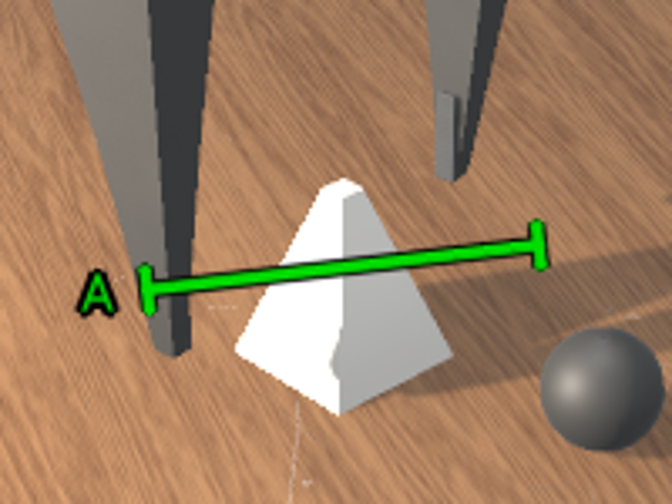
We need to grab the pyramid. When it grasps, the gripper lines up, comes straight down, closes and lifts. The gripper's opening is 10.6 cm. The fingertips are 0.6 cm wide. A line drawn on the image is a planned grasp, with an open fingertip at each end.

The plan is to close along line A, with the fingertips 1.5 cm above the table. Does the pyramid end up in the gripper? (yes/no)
no
